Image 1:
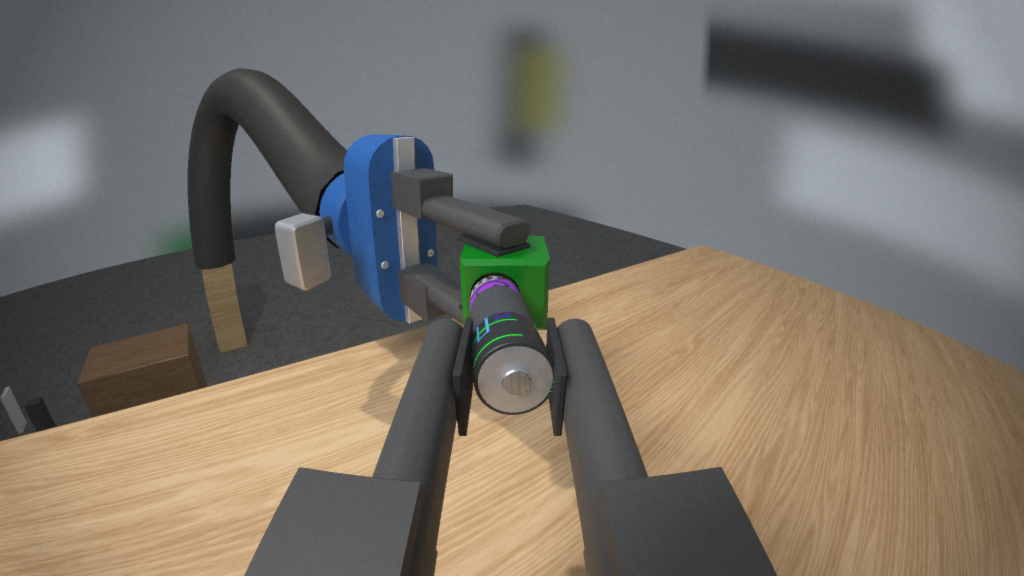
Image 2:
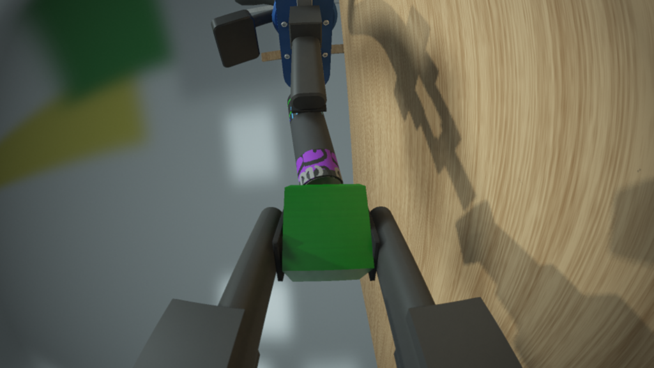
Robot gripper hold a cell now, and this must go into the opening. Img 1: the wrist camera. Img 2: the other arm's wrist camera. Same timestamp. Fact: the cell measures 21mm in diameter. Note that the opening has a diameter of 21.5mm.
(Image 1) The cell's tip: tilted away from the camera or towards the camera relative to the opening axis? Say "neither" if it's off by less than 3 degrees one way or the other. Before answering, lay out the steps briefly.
If it were straight, the cell would be seen about 26° from end-on
It's seen about 17° from end-on
Its back end leans 26 - 17 = 9° towards the camera, so its tip points away from the camera
So: Away
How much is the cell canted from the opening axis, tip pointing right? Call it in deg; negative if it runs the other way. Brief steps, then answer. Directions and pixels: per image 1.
Tip at (495, 300)
50 mm back along its center line: (507, 349)
If it were straight, that would be at (489, 371)
The difference has a component of 15.9 px right
At about 3.34 px/mm, that's 15.9 / 3.34 = 4.8 mm
Its back end leans asin(4.8 / 50) = 6° that way, so its tip points left
So: -6
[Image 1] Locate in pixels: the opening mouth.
(495, 295)
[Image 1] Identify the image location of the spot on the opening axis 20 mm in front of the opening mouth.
(493, 318)
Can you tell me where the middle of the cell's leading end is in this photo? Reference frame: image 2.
(322, 188)
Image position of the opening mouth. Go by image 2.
(322, 196)
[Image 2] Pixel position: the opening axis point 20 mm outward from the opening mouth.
(321, 161)
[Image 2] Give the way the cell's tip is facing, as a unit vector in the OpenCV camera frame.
[0.19, 0.81, -0.55]
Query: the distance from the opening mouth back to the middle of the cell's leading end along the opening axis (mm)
4.3
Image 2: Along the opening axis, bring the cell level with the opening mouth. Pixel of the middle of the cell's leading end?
(322, 197)
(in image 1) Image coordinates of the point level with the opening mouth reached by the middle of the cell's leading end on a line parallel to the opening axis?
(495, 296)
